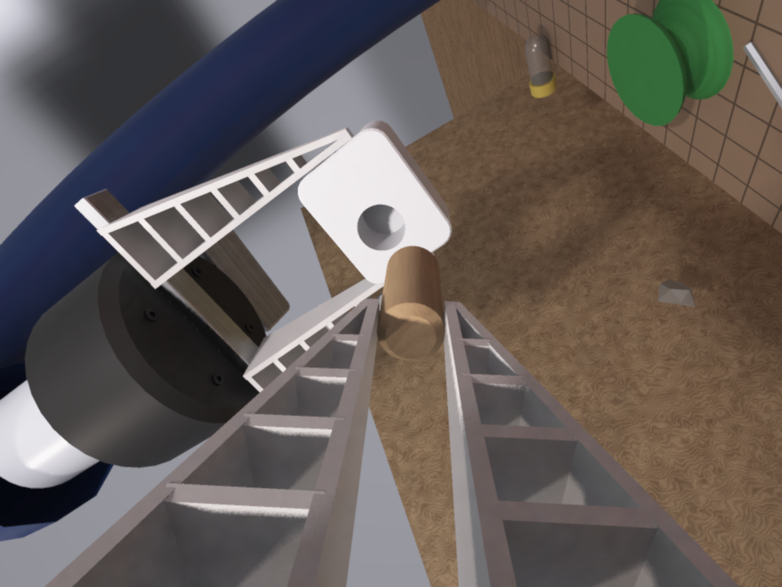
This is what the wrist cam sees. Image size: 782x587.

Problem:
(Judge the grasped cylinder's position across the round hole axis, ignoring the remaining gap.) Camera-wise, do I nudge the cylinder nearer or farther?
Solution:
nearer

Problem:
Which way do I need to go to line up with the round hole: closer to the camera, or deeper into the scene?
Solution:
Closer to the camera.

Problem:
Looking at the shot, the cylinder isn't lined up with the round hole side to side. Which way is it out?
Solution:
Right

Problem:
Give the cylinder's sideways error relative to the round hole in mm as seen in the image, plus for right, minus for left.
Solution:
+11.4 mm

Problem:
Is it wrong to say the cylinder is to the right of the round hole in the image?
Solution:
No
